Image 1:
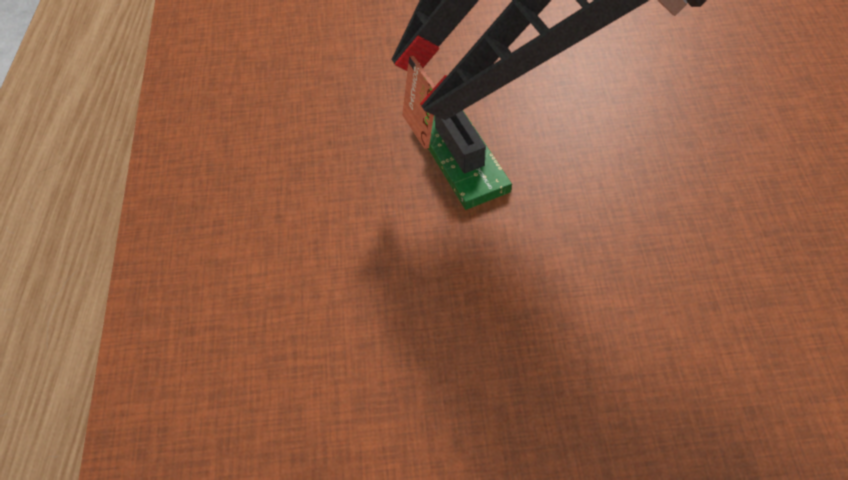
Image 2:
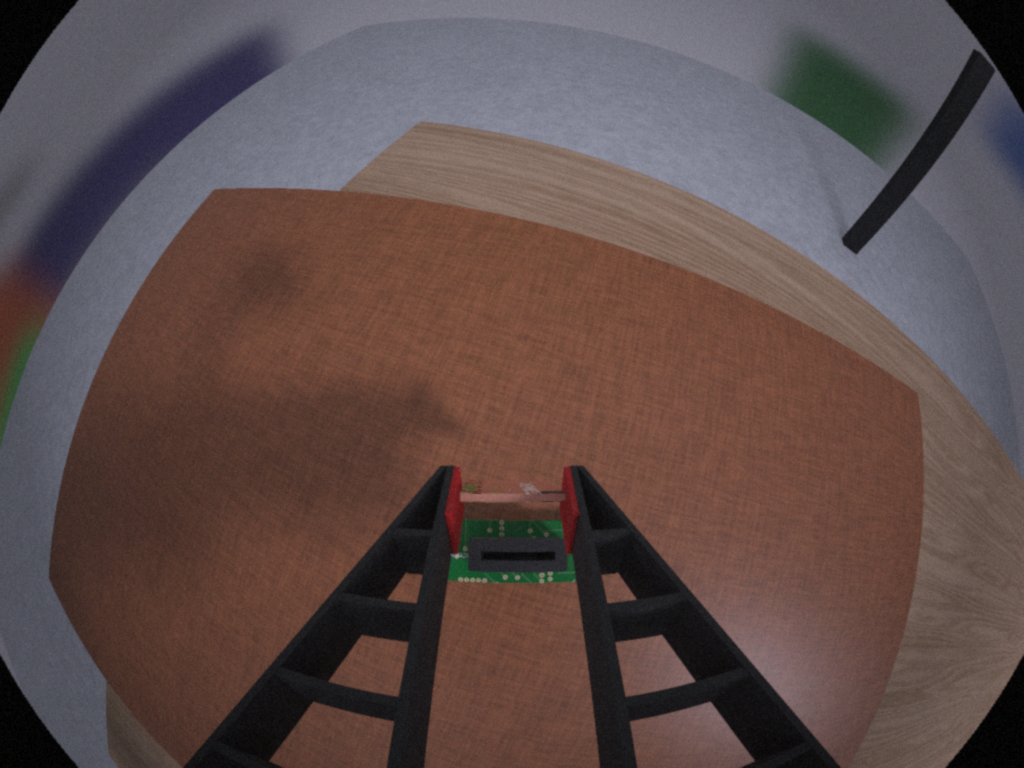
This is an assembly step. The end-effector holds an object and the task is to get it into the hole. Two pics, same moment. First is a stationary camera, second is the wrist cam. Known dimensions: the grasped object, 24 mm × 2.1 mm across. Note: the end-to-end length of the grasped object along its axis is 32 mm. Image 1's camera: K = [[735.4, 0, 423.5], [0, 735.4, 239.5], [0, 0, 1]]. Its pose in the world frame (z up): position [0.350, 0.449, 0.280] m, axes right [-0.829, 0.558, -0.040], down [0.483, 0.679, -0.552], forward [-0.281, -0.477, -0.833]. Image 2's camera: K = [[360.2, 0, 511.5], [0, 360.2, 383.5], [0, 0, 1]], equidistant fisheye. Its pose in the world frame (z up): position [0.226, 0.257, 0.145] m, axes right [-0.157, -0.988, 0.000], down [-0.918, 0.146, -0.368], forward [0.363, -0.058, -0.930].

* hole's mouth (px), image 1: [459, 126]
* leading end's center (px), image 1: [415, 131]
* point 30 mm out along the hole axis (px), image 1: [459, 79]
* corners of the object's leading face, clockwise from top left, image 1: [402, 115], [406, 114], [428, 148], [424, 149]
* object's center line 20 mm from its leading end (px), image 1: [420, 95]
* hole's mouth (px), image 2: [517, 556]
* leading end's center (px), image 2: [506, 483]
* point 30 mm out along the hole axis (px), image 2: [519, 567]
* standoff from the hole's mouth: 12.1 mm
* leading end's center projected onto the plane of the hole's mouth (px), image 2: [507, 487]
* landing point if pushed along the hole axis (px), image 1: [416, 149]
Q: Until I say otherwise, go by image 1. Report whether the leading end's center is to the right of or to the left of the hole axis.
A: left
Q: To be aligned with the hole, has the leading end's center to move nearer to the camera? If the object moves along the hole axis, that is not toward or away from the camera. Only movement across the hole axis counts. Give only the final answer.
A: no
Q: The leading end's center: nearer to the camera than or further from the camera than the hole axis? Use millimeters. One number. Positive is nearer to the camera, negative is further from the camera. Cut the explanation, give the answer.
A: 13.1
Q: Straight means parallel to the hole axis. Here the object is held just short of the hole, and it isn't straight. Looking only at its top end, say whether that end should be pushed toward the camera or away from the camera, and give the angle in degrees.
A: Toward the camera, 8°
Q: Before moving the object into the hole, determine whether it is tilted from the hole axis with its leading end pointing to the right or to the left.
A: left
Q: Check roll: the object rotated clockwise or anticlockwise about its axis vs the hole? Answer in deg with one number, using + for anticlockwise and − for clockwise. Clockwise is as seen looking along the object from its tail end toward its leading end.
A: 1
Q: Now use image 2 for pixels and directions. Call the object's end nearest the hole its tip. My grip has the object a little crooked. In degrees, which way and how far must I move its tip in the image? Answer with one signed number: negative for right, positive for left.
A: -4°
